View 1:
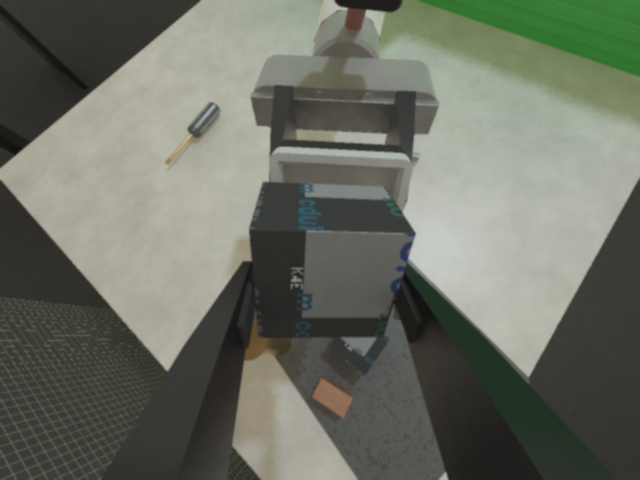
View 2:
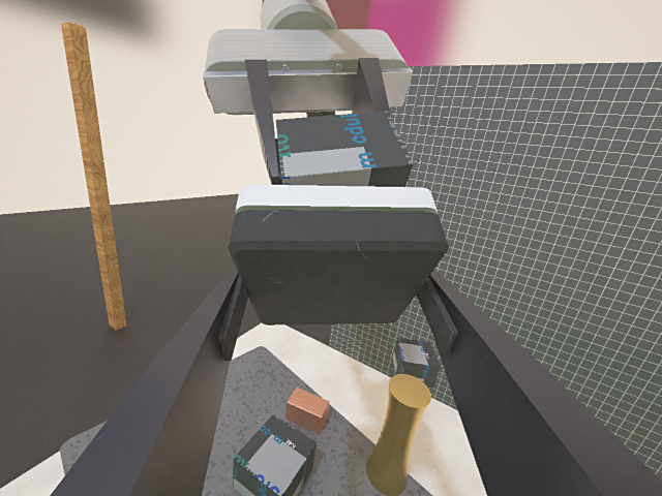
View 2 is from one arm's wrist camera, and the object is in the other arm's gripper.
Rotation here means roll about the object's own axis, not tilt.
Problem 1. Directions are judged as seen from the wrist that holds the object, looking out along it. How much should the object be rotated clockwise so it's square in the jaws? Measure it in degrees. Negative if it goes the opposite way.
-2.3
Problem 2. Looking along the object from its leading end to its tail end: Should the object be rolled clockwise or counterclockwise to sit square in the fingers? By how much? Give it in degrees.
Clockwise, 2.3 deg
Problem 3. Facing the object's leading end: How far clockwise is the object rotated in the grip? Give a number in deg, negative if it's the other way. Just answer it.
-2.3
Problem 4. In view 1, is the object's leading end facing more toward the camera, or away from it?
Away
